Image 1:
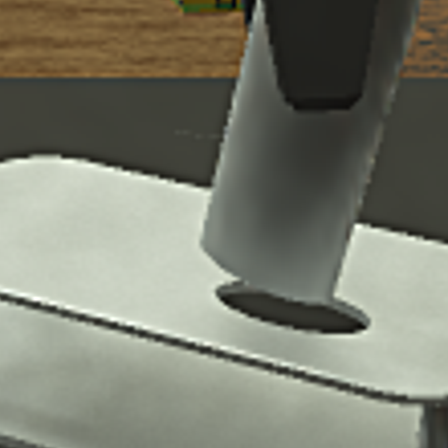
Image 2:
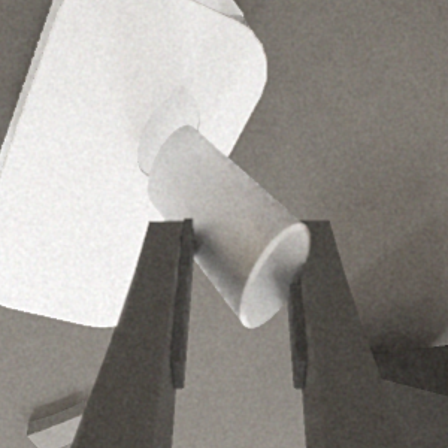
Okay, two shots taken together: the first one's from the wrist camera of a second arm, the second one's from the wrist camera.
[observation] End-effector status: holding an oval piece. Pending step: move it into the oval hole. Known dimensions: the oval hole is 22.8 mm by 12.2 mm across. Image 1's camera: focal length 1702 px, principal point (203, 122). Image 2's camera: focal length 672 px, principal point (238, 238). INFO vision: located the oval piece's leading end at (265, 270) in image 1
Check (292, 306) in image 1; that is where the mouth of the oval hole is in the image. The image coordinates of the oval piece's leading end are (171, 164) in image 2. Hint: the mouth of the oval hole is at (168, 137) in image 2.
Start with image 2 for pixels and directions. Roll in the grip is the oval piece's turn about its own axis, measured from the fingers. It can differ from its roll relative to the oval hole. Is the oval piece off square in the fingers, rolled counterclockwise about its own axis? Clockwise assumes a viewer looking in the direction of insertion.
no
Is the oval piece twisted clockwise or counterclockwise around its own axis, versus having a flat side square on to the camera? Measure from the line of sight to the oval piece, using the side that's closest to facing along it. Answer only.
counterclockwise
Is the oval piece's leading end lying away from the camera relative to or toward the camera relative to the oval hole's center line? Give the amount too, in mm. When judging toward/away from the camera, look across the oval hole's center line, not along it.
away, 4.2 mm
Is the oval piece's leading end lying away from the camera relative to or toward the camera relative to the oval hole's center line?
away
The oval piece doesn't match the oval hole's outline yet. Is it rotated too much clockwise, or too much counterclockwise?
It's rotated too much clockwise.
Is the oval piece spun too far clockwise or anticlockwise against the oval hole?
clockwise
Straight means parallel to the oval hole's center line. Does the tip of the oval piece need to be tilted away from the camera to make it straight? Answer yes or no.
no
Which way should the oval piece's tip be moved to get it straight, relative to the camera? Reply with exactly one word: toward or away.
toward
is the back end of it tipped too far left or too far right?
right
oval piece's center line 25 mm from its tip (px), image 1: (304, 124)
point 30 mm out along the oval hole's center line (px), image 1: (311, 105)
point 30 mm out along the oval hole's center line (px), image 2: (184, 207)
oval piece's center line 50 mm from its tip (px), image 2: (271, 273)
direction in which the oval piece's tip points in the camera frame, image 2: [-0.41, -0.45, 0.79]
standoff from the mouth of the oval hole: 5.4 mm
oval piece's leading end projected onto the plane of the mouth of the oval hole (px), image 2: (169, 153)
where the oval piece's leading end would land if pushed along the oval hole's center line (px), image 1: (262, 306)
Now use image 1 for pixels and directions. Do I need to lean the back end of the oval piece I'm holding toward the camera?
No.
